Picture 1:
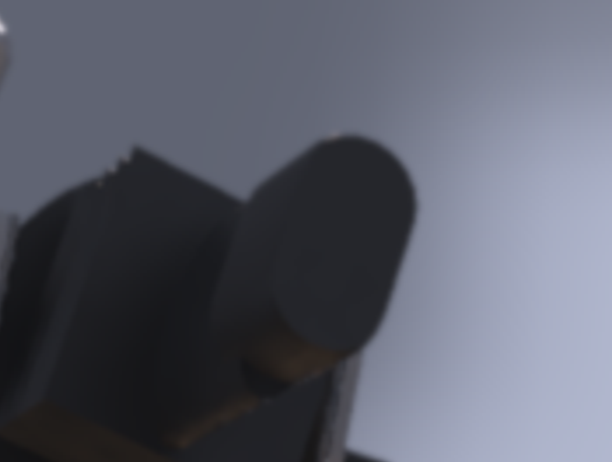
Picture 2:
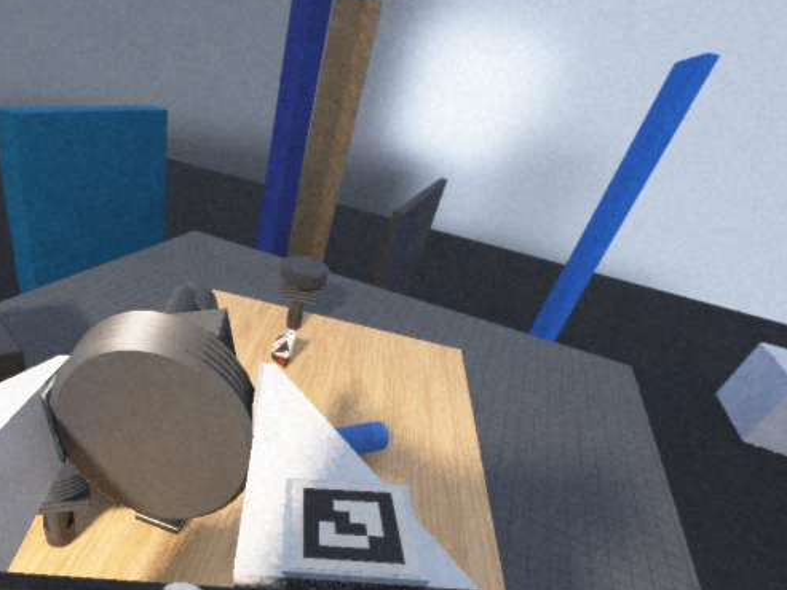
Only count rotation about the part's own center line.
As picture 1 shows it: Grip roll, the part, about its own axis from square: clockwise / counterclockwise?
clockwise

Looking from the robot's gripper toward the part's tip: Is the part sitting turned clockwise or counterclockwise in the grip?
counterclockwise
